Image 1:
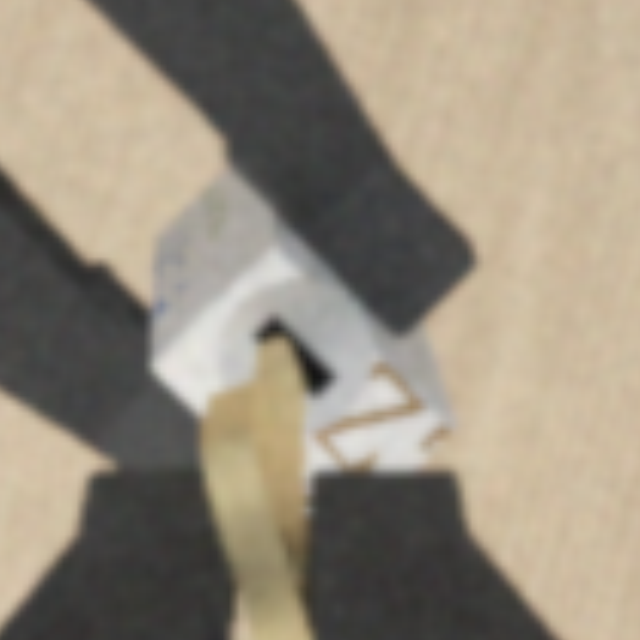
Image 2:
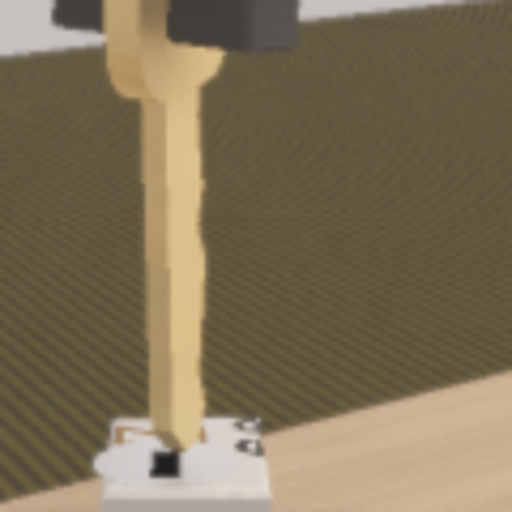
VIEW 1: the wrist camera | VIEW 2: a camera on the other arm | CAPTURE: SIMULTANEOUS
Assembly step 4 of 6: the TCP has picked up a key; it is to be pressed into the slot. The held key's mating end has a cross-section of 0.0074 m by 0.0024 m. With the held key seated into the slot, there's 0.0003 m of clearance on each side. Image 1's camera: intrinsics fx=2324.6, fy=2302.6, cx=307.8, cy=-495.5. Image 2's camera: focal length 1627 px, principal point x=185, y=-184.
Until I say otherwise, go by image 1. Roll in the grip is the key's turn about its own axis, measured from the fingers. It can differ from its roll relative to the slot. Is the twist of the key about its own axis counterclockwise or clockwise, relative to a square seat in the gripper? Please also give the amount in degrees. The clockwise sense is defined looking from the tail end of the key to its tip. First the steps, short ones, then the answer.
Across its tip, its midline runs from x=271, y=380 to x=298, y=371
Square in the fingers, that would run from x=271, y=376 to x=299, y=376
So it's rolled about 18° counterclockwise
Answer: Counterclockwise, 18°
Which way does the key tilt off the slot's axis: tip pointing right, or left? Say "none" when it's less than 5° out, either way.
none
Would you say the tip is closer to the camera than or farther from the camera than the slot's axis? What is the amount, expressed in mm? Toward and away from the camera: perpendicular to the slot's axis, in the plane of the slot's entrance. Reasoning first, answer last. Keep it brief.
Image 1: tip at x=285, y=376, slot at x=294, y=356
Image 2: tip at x=181, y=444, slot at x=166, y=463
Let g be the gap along the axis, d the offset away from image 1's camera, and s the offset to the right in image 1
s ≈ -1.0 mm
In image 1 it looks 1.4 mm out along the axis: 0.34 g + 0.94 d + 0.01 s = 1.4
In image 2 it looks 1.6 mm out along the axis: 0.95 g + 0.25 d + 0.19 s = 1.6
Solving: g = 1.6 mm, d = 0.9 mm
Answer: Farther, 0.9 mm
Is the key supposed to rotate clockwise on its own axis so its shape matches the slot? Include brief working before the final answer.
Across its tip, its midline runs from x=271, y=380 to x=298, y=371
Matched to the slot, that would run from x=275, y=386 to x=295, y=366
So it's rolled about 26° clockwise
Answer: No
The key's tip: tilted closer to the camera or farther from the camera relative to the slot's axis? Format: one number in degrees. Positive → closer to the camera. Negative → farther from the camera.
-7
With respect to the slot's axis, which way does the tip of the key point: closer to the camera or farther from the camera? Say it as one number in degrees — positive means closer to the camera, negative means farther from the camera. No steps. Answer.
-7
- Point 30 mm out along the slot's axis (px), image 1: x=316, y=504
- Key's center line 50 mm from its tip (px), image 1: x=266, y=576
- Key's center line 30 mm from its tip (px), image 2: x=172, y=126
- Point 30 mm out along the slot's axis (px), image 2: x=166, y=136
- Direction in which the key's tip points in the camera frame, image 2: [0.02, 1.00, 0.07]
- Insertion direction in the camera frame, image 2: [0.00, 1.00, -0.06]
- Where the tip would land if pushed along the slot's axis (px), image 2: x=181, y=463
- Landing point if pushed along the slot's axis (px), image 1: x=284, y=369
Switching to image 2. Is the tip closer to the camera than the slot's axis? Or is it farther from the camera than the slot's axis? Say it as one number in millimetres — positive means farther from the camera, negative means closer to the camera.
0.1
